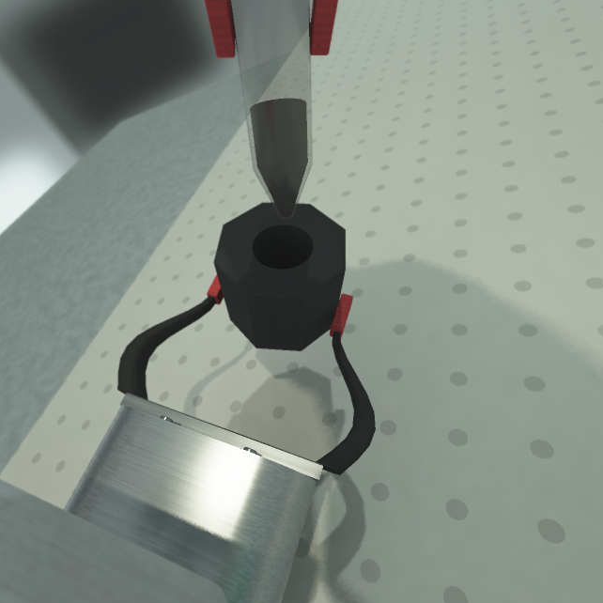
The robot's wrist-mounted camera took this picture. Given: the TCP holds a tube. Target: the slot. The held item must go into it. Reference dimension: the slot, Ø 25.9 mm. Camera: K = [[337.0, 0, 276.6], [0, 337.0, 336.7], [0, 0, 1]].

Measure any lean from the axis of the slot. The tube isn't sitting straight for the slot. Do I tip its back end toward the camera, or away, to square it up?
Toward

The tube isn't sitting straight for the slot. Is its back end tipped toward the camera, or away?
Away

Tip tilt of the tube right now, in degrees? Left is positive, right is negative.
-3°

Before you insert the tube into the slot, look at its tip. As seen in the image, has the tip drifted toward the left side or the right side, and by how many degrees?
The right side, 3 degrees

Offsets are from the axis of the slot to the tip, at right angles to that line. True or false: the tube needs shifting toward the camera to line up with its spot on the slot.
True

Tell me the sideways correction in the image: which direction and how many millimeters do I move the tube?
Left, 2 mm

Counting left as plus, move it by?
2 mm

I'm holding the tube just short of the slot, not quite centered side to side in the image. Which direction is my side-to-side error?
Rightward.
